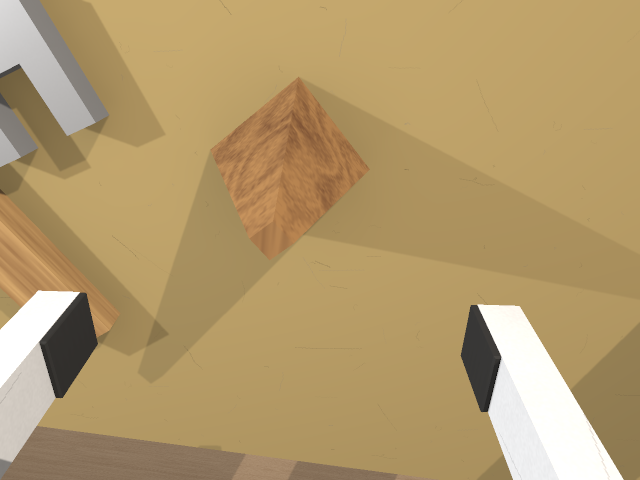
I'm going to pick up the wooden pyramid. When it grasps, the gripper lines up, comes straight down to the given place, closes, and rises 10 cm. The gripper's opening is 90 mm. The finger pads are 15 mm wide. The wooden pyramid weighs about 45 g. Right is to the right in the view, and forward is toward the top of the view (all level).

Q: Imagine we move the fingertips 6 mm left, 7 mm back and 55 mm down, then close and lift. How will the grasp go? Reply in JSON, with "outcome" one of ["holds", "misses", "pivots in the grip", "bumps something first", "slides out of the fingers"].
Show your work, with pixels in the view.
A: Open fingertips: [148, 239] and [405, 247]
Their height above the table: 52 mm
Way in: clear.
The fingers overlap it by 25 mm from their tips.
They meet a corner or a slope.
That's too steep for friction to hold.
Answer: {"outcome": "slides out of the fingers"}

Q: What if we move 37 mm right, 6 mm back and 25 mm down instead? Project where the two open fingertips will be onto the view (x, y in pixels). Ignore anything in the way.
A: [261, 284] and [570, 294]

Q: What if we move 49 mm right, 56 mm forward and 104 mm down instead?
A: [308, 33] and [548, 40]

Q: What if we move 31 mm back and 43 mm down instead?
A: [164, 318] and [423, 326]

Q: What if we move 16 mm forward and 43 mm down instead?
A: [142, 193] and [437, 202]

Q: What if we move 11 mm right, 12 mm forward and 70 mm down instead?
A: [200, 175] and [451, 182]

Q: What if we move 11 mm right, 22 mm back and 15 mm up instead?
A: [134, 433] and [516, 446]

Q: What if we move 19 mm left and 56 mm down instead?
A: [109, 221] and [370, 229]
